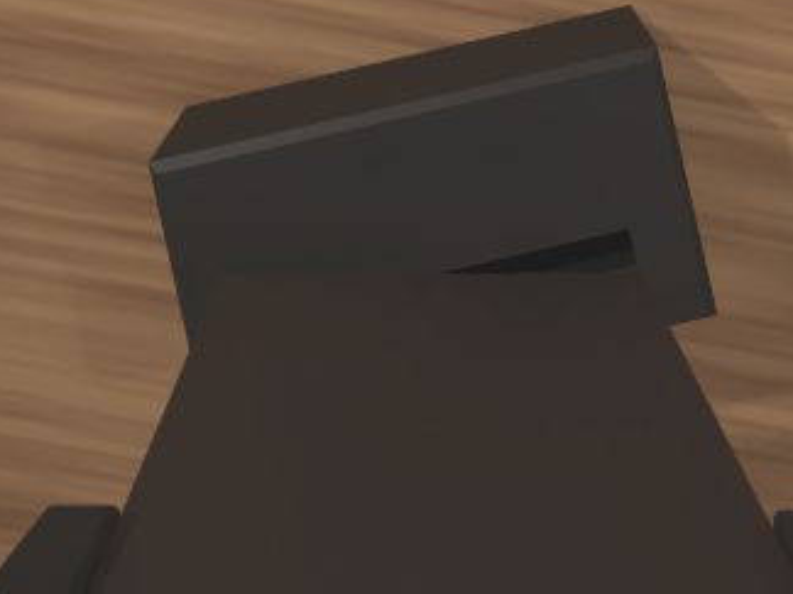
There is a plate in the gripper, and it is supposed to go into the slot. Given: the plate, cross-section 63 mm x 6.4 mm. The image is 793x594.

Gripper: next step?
Tilt the plate's back end 2 deg left and 6 deg away from the camera, pivoting on its leading end. Roll it 14 deg counterclockwise, as seen from its back end. Shift the plate 5.2 mm right and 17.4 mm away from the camera. Then push it straight in.

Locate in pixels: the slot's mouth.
(464,286)

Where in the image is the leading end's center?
(433,295)

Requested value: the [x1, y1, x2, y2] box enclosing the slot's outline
[291, 229, 637, 343]

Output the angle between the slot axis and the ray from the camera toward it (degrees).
31

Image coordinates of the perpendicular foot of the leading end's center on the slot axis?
(468,412)

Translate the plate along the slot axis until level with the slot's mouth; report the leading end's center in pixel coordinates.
(435,191)
